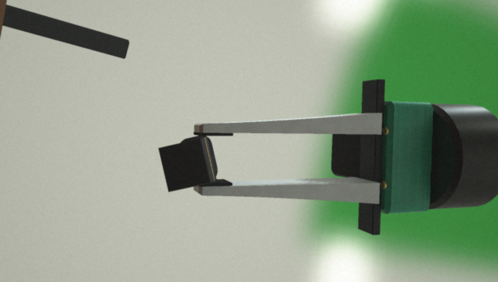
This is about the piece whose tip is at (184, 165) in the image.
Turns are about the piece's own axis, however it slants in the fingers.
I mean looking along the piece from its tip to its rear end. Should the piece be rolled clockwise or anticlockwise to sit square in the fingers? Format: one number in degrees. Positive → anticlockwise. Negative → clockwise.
-14
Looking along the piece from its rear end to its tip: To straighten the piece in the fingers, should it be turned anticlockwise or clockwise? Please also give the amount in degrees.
14° anticlockwise
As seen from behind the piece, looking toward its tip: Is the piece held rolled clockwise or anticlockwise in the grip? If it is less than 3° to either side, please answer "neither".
Clockwise
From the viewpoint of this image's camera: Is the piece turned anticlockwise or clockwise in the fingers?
Anticlockwise
